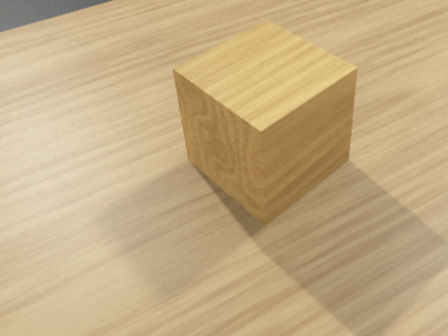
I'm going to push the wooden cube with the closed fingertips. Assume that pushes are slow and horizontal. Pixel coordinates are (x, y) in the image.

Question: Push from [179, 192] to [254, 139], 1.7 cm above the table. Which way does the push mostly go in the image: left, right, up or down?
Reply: right

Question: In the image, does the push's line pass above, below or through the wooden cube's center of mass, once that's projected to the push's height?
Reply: Through it

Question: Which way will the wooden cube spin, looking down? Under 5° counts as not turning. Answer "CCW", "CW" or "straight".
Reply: straight
